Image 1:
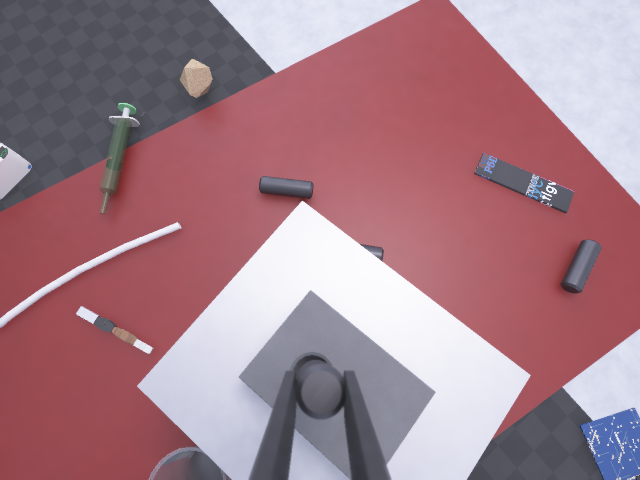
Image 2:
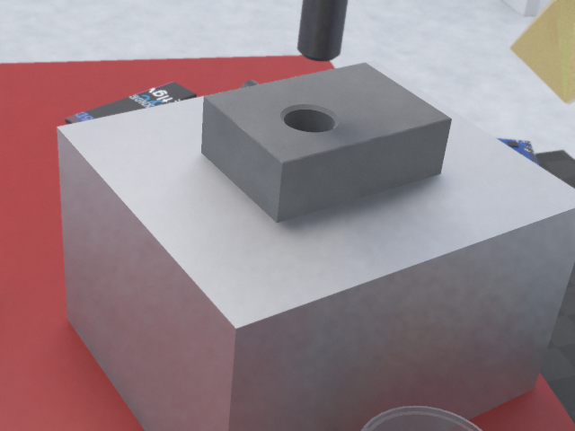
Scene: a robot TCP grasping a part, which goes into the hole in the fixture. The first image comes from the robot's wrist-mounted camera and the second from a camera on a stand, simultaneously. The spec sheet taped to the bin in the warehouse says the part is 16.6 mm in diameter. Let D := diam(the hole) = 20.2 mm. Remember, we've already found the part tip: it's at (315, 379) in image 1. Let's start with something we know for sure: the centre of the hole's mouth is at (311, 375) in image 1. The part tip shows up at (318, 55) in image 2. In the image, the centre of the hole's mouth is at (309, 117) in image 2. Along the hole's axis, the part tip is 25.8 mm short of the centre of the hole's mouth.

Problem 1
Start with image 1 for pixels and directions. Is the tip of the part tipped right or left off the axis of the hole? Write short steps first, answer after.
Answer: Tip at (315, 379)
50 mm back along its center line: (321, 391)
If it were straight, that would be at (313, 390)
The difference has a component of 7.7 px right
At about 3.18 px/mm, that's 7.7 / 3.18 = 2.4 mm
Its back end leans asin(2.4 / 50) = 3° that way, so its tip points left
Answer: Left
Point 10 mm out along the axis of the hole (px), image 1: (311, 377)
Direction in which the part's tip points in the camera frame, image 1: [-0.05, 0.28, 0.96]
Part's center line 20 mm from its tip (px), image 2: (324, 4)
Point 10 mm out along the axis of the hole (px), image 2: (312, 95)
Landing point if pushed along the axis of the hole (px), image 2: (311, 115)
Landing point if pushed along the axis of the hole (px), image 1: (316, 375)

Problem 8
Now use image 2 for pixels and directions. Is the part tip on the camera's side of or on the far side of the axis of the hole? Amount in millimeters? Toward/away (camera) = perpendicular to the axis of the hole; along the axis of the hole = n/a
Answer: Far side, 2.2 mm

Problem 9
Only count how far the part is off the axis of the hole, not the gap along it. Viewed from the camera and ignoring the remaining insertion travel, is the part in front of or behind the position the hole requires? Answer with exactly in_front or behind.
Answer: behind
